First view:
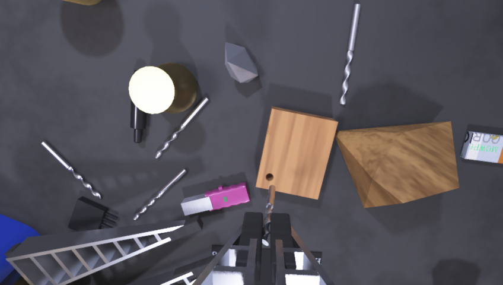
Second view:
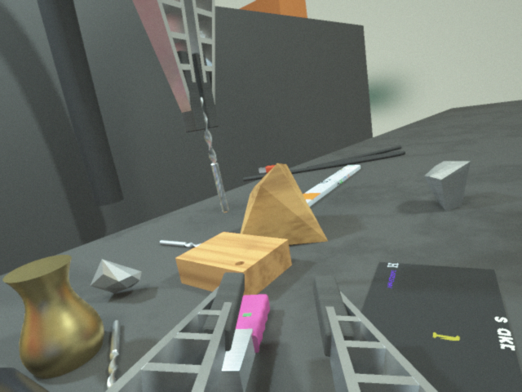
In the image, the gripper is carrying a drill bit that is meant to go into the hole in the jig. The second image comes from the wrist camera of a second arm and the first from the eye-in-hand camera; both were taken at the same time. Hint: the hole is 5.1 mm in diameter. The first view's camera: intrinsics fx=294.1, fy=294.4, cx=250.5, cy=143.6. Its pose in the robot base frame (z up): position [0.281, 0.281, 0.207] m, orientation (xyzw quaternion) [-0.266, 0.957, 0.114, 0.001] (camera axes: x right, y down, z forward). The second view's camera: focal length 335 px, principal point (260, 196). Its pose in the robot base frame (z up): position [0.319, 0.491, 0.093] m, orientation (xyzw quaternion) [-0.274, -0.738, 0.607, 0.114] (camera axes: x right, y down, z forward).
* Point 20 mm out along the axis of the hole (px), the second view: (233, 228)
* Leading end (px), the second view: (225, 211)
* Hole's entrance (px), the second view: (239, 262)
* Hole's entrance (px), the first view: (269, 177)

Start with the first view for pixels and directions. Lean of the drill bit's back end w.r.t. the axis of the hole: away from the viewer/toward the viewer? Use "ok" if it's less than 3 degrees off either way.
ok
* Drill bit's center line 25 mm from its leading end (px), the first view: (269, 205)
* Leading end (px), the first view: (272, 187)

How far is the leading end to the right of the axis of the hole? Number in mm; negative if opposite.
1.6
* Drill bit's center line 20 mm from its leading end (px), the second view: (217, 175)

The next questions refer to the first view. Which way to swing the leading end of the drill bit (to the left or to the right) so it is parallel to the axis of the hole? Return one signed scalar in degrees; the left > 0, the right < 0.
3

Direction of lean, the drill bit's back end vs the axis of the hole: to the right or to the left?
Left

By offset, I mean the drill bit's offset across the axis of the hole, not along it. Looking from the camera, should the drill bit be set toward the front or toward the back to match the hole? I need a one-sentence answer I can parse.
It should be set toward the back.

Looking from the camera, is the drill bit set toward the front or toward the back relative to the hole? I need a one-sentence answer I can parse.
It is set toward the front.
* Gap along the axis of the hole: 29.0 mm
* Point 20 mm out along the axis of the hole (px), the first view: (269, 187)
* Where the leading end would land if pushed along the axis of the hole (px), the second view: (235, 261)
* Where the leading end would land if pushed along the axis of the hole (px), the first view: (272, 172)
